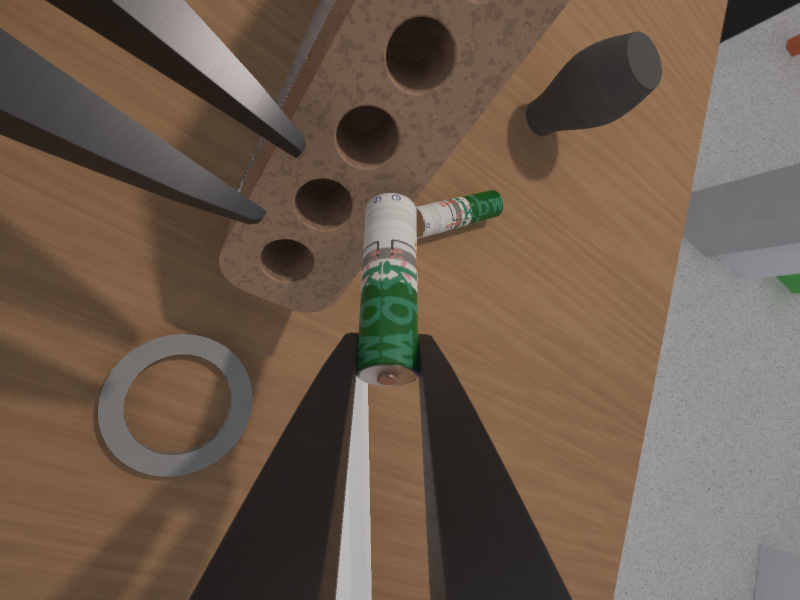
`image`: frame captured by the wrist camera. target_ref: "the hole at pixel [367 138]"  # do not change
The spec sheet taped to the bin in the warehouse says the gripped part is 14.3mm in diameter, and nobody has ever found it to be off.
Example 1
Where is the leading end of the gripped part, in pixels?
(391, 210)
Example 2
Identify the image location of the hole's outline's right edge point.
(398, 134)
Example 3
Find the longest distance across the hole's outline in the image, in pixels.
63
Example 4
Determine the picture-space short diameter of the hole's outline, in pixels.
61
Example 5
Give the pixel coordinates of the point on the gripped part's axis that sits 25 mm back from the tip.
(389, 284)
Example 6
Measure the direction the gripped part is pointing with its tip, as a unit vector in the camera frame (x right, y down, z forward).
[0.01, -0.86, 0.52]
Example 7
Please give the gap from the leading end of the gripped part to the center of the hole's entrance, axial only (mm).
3.5
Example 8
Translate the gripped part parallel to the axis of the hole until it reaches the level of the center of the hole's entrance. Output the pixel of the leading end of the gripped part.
(390, 203)
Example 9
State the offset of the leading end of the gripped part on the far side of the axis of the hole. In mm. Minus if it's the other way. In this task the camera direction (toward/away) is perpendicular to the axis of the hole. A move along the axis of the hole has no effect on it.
19.9
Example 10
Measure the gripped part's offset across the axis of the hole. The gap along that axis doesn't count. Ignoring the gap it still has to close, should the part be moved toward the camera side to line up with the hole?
Yes
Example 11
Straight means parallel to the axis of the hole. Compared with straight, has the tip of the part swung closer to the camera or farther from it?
closer
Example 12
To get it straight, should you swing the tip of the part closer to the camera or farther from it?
farther
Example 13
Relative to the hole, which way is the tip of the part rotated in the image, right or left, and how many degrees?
Right, 7 degrees
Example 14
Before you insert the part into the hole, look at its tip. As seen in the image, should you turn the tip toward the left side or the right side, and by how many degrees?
The left side, 7 degrees
